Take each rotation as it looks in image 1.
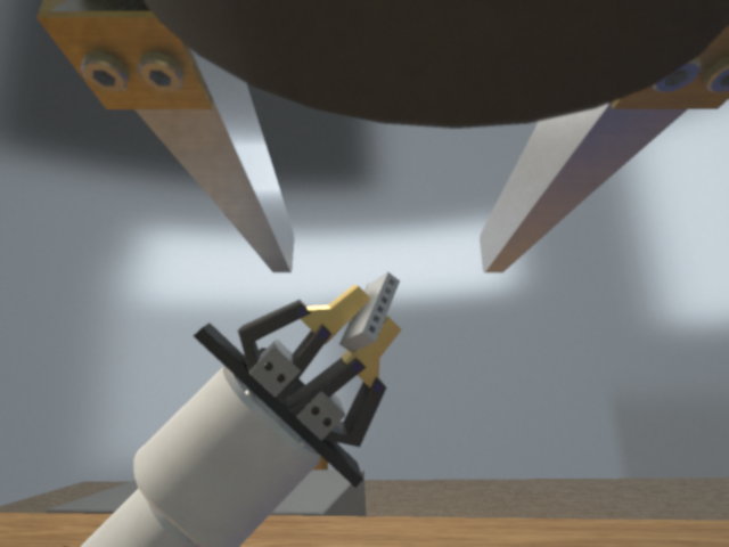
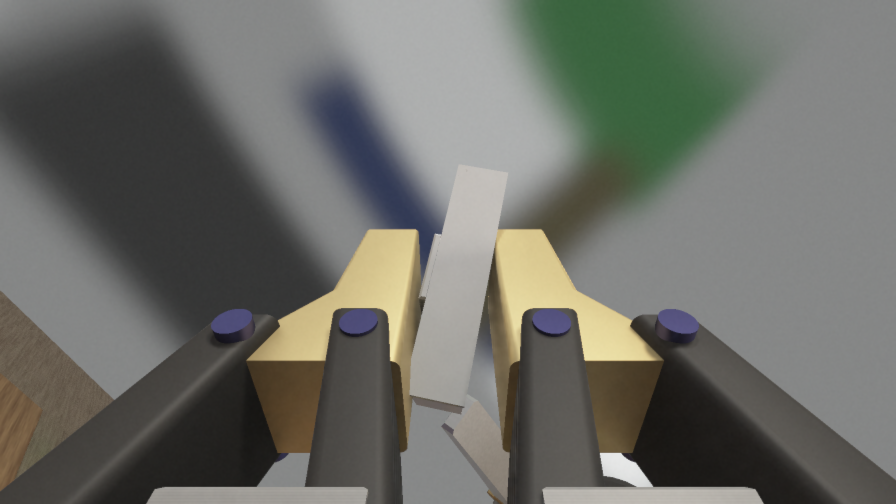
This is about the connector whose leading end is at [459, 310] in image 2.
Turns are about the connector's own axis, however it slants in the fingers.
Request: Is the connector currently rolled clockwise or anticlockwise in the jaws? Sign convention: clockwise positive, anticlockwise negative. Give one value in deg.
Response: -11.6

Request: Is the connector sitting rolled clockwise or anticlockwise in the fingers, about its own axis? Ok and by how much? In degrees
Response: Anticlockwise, 11.6 deg

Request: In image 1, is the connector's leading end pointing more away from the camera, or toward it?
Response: Toward
